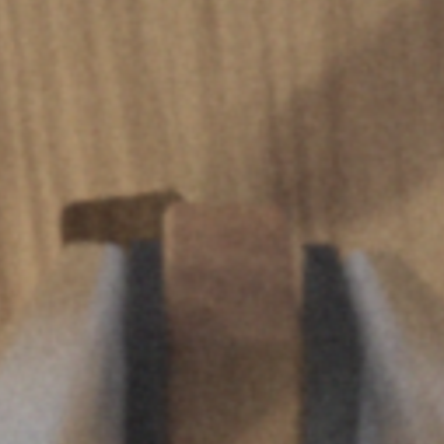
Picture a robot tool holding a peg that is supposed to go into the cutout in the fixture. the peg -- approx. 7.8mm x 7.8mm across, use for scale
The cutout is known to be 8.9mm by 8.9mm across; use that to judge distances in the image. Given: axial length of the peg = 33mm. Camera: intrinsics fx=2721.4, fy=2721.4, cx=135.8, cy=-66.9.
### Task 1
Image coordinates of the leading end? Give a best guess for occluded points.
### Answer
[224, 258]
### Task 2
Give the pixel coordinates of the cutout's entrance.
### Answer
[131, 259]
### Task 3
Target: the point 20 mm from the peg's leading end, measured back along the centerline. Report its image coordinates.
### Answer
[230, 343]
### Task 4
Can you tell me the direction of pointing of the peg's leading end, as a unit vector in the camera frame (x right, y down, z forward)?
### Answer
[0.02, -0.13, 0.99]
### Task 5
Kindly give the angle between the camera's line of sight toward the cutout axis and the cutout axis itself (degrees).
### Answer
14
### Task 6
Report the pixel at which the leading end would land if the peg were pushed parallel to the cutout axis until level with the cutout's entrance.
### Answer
[223, 251]
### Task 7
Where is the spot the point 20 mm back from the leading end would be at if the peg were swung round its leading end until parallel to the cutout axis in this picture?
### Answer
[231, 342]
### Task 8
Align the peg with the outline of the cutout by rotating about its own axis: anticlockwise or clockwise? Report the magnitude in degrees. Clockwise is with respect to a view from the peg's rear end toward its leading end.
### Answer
8° anticlockwise
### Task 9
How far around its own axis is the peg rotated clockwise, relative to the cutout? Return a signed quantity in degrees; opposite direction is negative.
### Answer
8
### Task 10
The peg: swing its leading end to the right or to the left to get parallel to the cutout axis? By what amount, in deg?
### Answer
0°
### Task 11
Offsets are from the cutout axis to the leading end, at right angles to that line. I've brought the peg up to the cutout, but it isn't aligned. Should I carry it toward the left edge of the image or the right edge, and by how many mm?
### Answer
The left edge, 6.2 mm
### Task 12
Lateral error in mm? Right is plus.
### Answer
6.2 mm
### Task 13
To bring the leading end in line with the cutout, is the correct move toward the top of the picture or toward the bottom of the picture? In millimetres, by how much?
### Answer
0.6 mm down
